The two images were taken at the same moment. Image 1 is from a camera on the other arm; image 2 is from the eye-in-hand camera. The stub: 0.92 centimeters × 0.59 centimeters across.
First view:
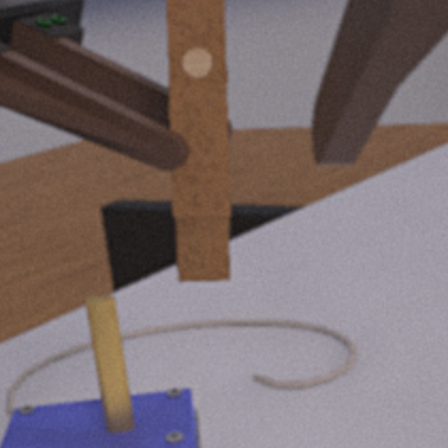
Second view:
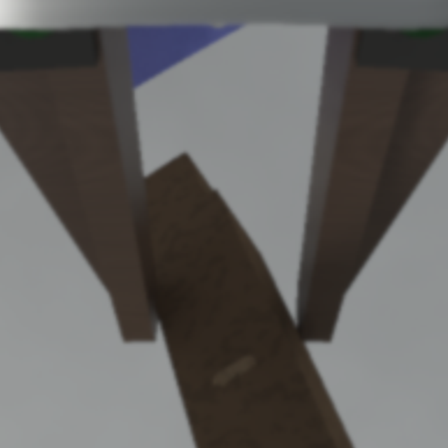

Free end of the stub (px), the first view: (100, 299)
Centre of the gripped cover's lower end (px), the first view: (204, 279)
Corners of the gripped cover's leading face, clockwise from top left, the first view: (178, 277), (229, 275), (230, 280), (177, 282)
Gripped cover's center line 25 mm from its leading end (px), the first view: (201, 194)
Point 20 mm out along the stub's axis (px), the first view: (89, 234)
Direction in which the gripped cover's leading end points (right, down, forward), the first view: [0.04, 0.99, 0.10]
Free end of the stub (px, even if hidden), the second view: (77, 67)
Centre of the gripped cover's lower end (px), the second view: (179, 195)
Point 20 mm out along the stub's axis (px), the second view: (64, 111)
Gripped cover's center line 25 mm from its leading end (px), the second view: (207, 265)
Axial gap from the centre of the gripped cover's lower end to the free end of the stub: 1.7 mm
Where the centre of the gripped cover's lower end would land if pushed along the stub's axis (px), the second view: (179, 191)
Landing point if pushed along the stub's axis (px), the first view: (204, 284)

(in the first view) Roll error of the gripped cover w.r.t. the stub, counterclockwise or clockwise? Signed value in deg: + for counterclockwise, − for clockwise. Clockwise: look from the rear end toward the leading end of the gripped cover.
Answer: -1

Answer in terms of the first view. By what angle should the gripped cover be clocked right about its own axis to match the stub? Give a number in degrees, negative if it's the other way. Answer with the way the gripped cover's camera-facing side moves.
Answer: 1

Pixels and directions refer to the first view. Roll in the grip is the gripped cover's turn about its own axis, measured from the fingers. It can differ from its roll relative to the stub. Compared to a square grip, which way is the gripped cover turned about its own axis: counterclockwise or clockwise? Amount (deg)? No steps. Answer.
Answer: Counterclockwise, 30°

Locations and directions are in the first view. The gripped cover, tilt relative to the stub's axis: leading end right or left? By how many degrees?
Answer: Left, 6°

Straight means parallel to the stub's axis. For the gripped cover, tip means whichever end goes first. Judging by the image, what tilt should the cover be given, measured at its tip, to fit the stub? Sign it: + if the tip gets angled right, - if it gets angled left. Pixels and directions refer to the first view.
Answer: 6°

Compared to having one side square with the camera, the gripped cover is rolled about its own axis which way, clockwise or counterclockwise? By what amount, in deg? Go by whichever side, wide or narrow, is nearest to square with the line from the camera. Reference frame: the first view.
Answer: 0°

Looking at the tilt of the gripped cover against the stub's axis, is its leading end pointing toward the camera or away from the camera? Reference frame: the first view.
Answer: Toward

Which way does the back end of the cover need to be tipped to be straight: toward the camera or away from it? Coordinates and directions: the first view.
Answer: The back end needs to be tipped toward the camera.

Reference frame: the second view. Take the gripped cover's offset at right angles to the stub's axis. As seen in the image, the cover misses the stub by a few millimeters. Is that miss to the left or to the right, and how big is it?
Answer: To the right, 21.5 mm

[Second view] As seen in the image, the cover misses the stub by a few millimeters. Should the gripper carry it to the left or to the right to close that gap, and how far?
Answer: To the left, 21.5 mm
